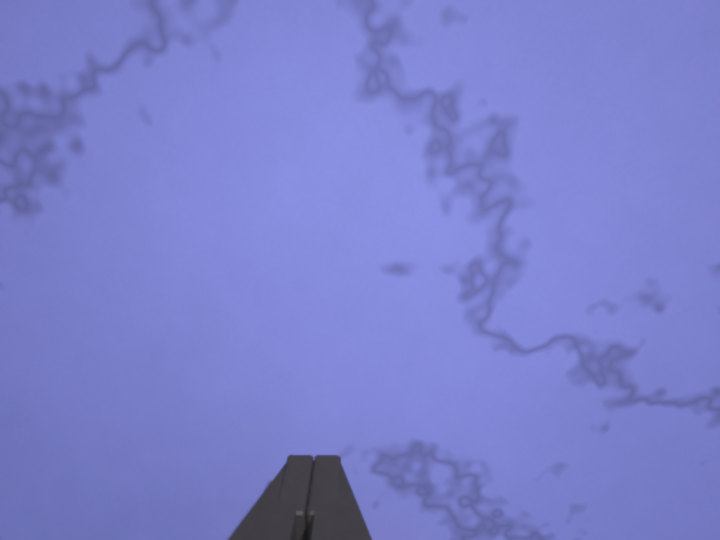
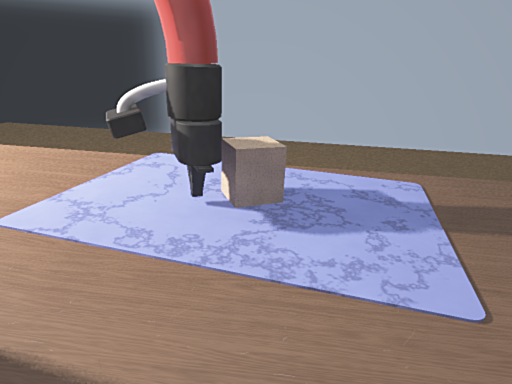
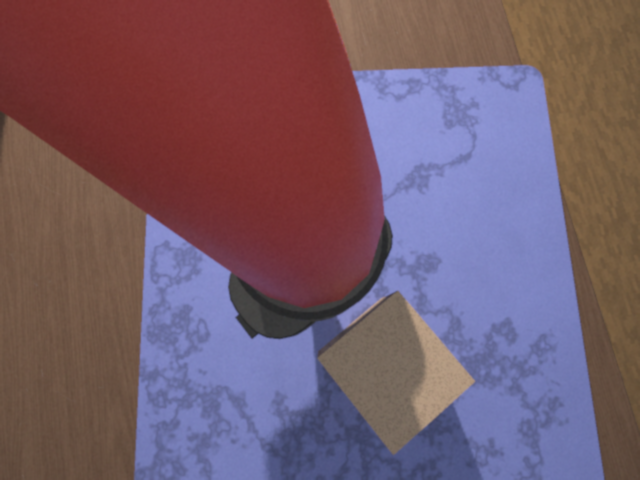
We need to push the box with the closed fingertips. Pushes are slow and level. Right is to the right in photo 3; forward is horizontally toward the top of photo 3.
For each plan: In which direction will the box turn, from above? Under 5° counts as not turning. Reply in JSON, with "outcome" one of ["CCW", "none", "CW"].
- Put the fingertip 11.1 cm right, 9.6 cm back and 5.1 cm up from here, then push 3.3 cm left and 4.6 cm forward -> {"outcome": "CCW"}
